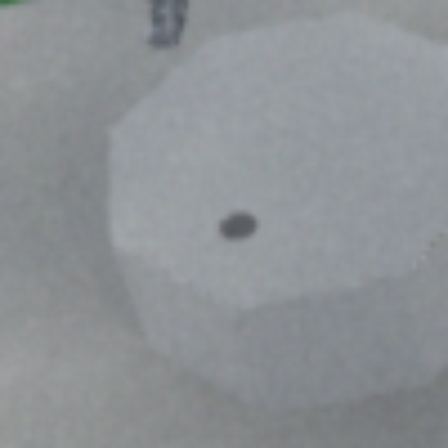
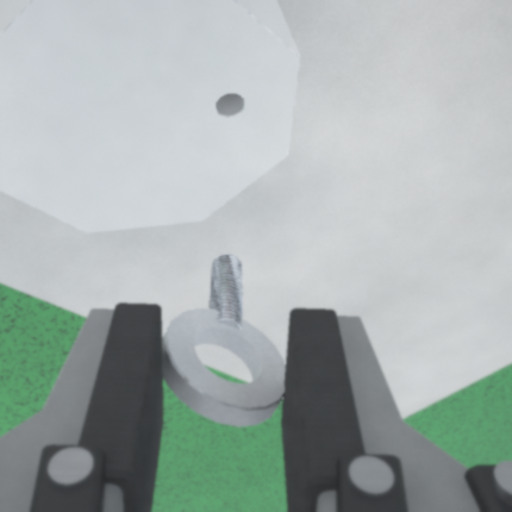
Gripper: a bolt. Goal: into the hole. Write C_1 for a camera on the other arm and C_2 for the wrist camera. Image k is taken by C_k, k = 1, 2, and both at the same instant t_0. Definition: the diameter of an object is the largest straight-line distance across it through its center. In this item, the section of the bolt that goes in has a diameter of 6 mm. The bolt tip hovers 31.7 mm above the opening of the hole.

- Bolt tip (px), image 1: (162, 38)
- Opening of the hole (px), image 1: (238, 225)
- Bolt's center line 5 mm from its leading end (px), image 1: (167, 15)
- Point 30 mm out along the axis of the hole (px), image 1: (199, 94)
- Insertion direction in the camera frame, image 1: [0.11, 0.71, 0.70]
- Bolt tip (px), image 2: (226, 265)
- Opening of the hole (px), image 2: (230, 105)
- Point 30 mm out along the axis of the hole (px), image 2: (258, 210)
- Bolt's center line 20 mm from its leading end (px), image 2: (224, 335)
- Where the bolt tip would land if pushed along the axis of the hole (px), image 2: (203, 152)
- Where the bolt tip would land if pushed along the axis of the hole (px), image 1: (204, 176)

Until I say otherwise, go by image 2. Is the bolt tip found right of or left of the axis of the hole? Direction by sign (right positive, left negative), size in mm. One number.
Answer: -8.1

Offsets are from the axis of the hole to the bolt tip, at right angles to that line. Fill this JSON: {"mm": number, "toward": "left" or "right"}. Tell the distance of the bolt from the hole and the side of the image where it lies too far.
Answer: {"mm": 8.1, "toward": "left"}

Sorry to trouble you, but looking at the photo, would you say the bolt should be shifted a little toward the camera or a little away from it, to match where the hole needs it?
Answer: toward

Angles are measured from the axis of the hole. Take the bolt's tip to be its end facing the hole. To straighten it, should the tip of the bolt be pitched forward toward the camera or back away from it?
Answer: The tip should be pitched forward toward the camera.

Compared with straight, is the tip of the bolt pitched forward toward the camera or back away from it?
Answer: The tip is pitched back away from the camera.

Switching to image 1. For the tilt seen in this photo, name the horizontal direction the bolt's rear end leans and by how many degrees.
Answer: Right, 20°
